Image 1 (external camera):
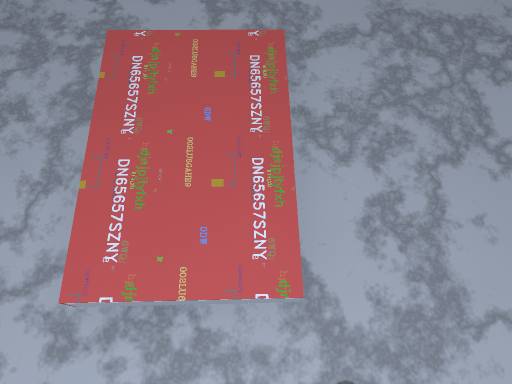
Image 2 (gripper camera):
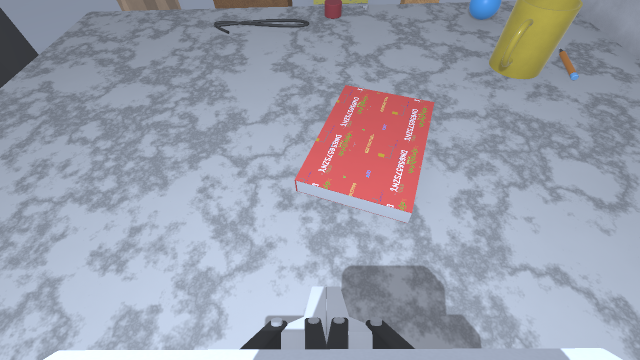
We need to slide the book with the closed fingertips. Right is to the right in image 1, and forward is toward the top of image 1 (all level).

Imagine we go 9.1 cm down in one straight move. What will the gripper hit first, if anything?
Nothing
